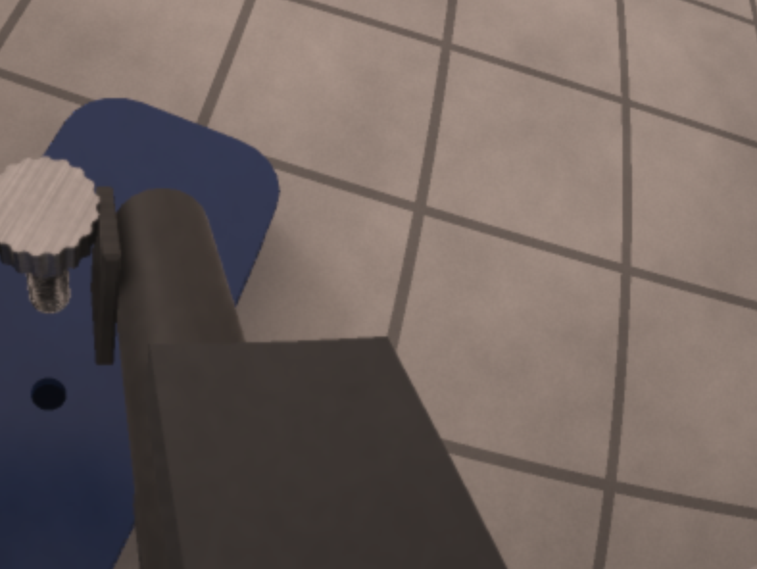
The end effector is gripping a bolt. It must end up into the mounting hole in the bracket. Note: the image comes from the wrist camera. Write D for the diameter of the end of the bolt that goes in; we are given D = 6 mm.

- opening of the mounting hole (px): x=48, y=394
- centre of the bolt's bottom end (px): x=49, y=296
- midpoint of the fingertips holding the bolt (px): x=41, y=236
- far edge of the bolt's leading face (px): x=49, y=279
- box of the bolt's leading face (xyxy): [29, 279, 69, 314]
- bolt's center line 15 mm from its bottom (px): x=45, y=248
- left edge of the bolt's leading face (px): x=29, y=296
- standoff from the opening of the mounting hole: 43.6 mm
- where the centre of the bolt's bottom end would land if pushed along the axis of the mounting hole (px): x=50, y=396
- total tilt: 2°
